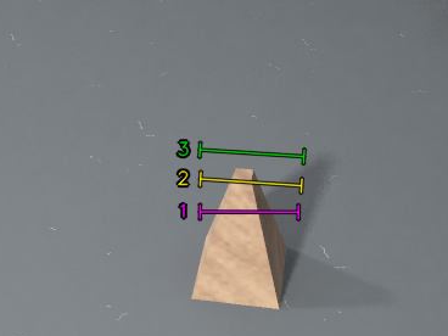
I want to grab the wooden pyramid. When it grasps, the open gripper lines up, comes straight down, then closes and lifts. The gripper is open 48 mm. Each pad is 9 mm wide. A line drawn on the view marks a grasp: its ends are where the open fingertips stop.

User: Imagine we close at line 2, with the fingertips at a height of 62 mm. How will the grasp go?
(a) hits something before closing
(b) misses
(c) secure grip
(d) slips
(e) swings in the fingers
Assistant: c
